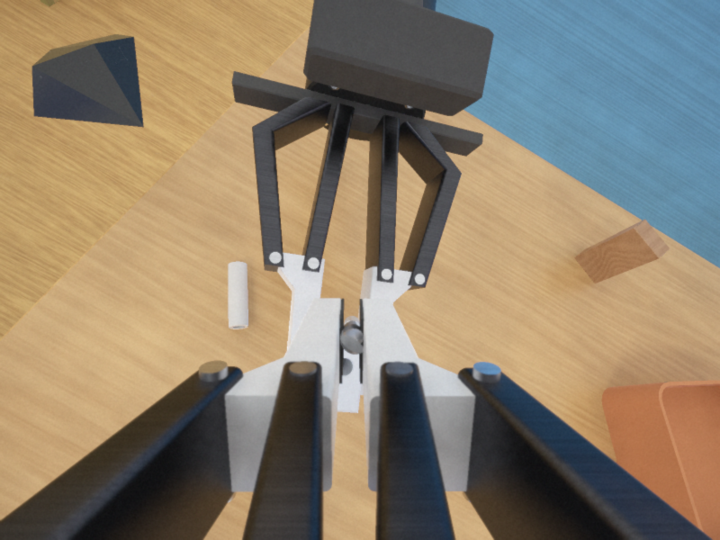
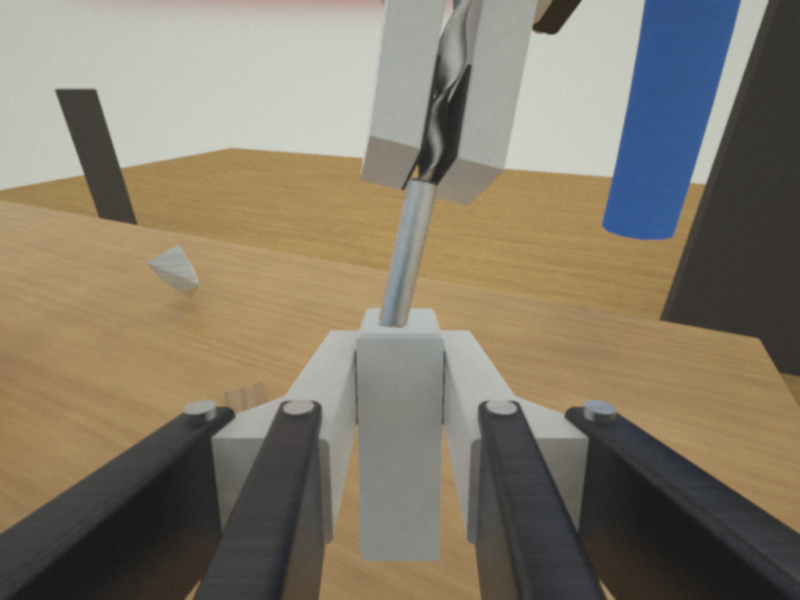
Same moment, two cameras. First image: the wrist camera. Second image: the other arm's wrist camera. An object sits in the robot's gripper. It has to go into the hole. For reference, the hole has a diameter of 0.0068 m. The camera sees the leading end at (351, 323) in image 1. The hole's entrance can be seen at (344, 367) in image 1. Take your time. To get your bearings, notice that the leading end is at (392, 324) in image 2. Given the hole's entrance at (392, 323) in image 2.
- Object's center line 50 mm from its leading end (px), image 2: (450, 60)
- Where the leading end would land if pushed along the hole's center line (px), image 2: (392, 345)
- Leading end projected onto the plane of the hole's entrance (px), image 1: (349, 322)
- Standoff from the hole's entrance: 4.4 mm
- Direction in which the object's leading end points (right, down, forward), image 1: [-0.02, 0.07, 1.00]
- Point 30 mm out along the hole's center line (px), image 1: (363, 383)
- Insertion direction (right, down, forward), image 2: [0.00, 0.98, 0.20]
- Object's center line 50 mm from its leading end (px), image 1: (351, 337)

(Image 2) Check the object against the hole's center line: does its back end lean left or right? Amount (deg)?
Right, 12°

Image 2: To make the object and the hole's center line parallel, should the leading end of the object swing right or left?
Right

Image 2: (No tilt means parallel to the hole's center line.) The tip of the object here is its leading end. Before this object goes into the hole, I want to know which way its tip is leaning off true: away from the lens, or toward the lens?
Toward the lens

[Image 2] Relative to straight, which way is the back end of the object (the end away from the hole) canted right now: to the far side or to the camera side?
Far side

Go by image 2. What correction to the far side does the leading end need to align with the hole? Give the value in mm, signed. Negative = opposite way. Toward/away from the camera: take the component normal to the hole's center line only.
17.4

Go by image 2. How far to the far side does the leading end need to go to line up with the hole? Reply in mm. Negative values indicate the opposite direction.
17.4
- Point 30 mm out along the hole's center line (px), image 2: (392, 195)
